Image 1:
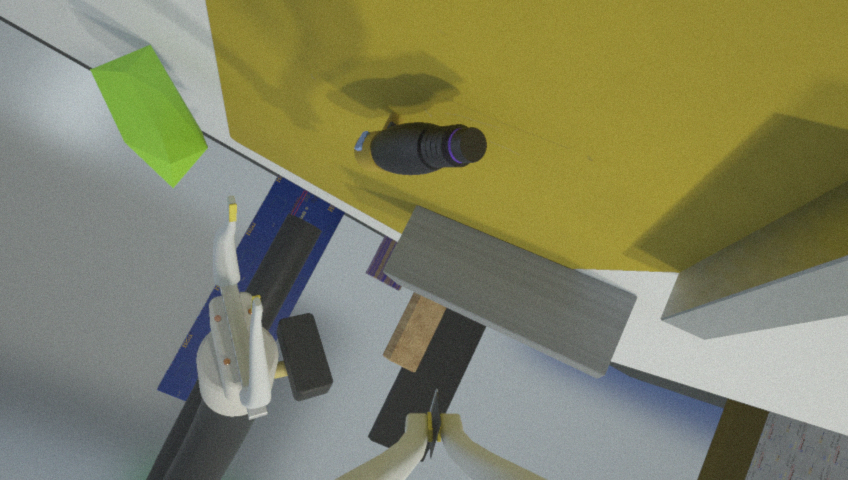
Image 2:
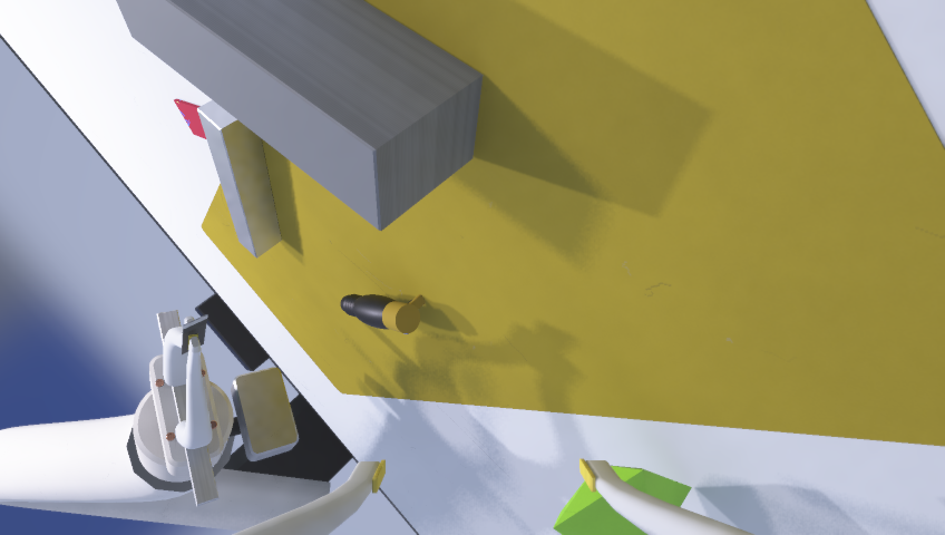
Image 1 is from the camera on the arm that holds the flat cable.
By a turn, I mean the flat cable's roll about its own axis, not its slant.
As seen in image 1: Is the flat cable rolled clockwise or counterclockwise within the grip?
Clockwise
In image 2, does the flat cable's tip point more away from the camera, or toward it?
Toward
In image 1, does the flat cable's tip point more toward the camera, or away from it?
Away
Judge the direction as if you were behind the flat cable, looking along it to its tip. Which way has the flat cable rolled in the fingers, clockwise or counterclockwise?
Clockwise
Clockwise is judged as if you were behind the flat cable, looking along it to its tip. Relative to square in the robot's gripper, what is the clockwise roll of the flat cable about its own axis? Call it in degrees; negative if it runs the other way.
16.2
